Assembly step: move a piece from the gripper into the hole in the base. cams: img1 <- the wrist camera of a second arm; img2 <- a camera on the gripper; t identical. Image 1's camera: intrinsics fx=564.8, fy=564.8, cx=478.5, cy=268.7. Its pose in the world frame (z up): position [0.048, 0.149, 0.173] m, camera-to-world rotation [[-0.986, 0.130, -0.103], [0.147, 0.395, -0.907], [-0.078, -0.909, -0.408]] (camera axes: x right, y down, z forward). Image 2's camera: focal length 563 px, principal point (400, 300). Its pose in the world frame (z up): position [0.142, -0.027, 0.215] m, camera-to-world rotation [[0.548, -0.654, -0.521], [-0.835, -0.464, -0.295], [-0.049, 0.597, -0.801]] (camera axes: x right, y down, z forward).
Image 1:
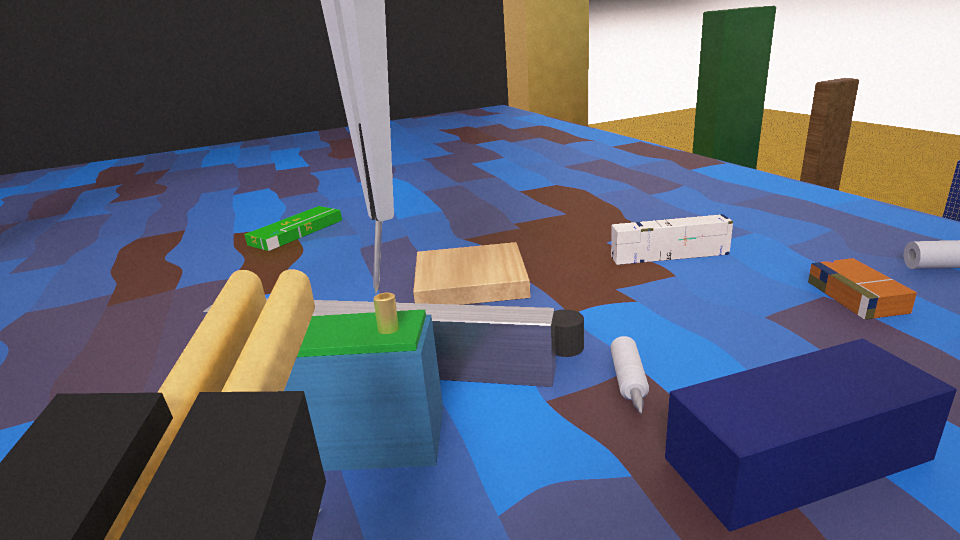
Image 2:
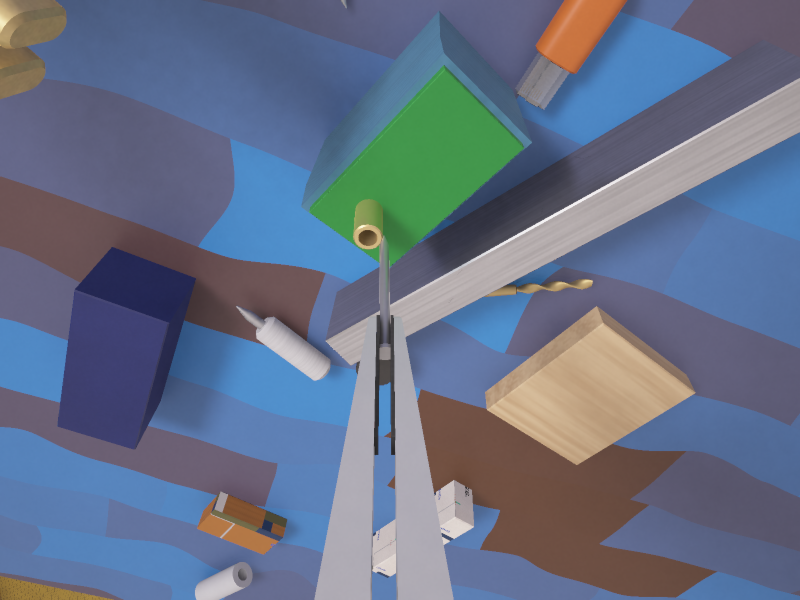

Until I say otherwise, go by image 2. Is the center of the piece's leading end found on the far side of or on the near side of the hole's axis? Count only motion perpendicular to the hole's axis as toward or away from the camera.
near side

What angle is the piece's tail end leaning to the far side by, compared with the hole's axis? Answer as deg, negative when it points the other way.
12

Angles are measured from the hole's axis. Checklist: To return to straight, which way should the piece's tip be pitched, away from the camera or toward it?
The tip should be pitched 12° away from the camera.

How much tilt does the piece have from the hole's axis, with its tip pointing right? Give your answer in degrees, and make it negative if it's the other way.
-1
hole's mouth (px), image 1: (383, 296)
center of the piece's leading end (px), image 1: (375, 293)
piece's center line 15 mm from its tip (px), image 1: (377, 257)
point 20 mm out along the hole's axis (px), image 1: (377, 248)
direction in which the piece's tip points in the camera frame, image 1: [-0.08, 0.98, 0.19]
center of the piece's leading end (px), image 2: (384, 235)
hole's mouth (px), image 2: (367, 238)
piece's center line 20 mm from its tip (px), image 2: (384, 289)
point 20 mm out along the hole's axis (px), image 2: (366, 280)
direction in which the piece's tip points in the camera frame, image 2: [-0.02, -0.79, 0.61]
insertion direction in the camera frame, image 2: [-0.02, -0.65, 0.76]
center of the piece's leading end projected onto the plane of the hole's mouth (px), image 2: (384, 235)
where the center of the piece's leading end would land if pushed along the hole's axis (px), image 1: (375, 294)

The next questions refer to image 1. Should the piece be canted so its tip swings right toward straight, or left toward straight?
Right

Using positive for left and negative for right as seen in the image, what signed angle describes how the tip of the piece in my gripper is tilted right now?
10°
